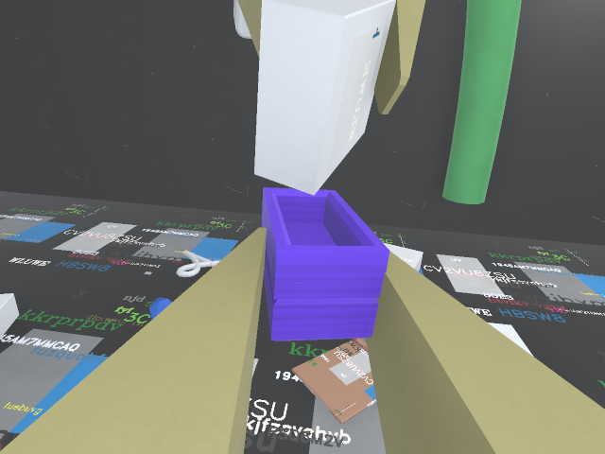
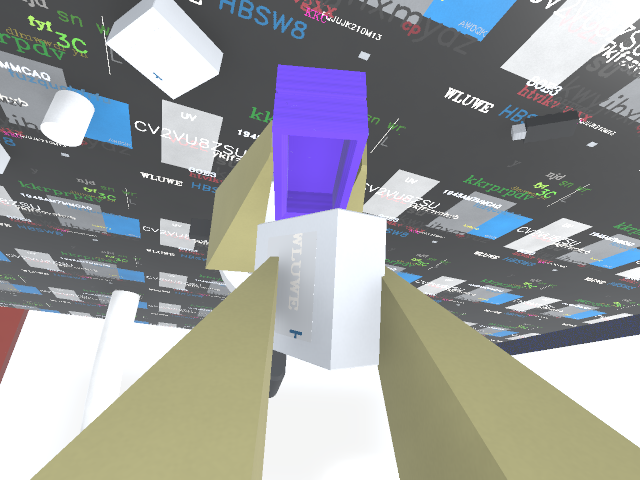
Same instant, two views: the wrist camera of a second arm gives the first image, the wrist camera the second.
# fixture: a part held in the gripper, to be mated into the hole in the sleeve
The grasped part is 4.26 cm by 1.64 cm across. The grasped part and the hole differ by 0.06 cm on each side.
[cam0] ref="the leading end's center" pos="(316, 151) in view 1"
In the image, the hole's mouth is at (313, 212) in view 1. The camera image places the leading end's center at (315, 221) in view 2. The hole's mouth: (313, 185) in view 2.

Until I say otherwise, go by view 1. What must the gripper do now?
Tilt the part's back end 4° to the left and 19° away from the viewer, pivoting on its leading end. Twist it 31° anticlockwise, as seen from its back end. Shift the part 0.8 mm to the right and 5.9 mm toward the viewer. Then slide it straight in.
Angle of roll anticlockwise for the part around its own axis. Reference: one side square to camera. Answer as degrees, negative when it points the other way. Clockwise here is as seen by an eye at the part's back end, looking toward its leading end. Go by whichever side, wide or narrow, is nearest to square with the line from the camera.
-18
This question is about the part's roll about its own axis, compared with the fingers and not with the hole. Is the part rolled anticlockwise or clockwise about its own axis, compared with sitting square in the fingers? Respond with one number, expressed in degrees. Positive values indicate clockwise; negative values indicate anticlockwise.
+31
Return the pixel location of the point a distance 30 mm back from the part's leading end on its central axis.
(335, 37)
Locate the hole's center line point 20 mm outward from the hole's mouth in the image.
(320, 142)
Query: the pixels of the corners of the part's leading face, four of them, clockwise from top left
(254, 175), (318, 119), (364, 133), (313, 196)
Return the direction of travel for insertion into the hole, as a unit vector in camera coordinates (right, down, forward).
[-0.08, 0.93, 0.35]
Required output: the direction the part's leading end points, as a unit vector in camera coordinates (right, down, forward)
[-0.12, 0.76, 0.64]
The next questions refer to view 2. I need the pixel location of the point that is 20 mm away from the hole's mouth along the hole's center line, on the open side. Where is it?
(311, 240)
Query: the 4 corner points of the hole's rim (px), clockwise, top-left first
(287, 139), (350, 143), (332, 218), (286, 215)
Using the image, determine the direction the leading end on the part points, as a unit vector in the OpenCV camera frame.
[0.05, -0.99, 0.11]
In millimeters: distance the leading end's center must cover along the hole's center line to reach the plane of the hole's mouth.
16.5 mm
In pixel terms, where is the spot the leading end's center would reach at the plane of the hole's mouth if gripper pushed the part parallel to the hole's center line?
(316, 175)
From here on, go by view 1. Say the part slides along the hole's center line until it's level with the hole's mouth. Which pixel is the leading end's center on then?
(311, 206)
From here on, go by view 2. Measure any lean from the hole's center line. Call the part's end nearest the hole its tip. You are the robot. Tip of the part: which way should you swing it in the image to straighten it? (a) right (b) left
b
